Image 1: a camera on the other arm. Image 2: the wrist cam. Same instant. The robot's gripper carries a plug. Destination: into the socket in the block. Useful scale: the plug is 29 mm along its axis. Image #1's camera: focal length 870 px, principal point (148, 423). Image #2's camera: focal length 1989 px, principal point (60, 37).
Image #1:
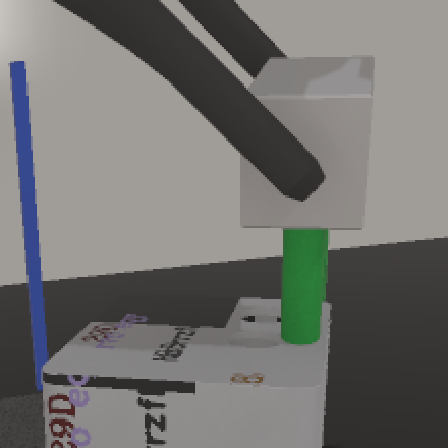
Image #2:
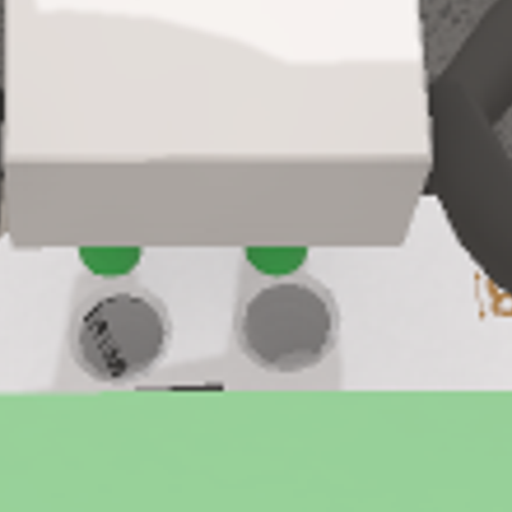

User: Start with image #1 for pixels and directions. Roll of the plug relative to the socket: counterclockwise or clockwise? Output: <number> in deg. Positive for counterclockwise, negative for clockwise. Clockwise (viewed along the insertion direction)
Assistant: -1
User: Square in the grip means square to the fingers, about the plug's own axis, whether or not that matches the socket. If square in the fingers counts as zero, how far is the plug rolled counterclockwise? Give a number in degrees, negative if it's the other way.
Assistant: 0
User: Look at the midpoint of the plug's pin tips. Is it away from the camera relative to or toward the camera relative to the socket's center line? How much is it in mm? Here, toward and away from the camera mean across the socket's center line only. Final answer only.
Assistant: Toward, 0.1 mm
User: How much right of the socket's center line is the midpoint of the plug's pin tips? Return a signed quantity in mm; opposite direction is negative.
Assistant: 5.6
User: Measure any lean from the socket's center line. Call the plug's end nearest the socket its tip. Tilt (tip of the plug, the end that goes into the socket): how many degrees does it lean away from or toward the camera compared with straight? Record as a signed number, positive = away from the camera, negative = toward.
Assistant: 9°
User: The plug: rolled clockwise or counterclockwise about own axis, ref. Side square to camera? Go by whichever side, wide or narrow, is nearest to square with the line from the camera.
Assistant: Clockwise
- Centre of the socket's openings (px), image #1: (259, 326)
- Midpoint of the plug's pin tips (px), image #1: (303, 316)
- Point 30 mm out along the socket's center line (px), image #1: (268, 79)
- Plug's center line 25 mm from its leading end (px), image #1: (312, 114)
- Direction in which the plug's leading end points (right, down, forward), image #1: [0.05, 0.86, 0.51]
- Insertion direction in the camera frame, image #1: [0.01, 0.93, 0.37]
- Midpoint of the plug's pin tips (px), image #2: (192, 246)
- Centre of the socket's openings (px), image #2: (202, 326)
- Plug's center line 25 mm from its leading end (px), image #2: (210, 92)
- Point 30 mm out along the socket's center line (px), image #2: (144, 152)
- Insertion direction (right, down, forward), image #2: [0.18, 0.47, 0.87]
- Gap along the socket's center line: 1.5 mm
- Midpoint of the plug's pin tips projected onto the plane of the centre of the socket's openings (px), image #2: (195, 253)
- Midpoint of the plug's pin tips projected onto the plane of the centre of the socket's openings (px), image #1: (303, 328)
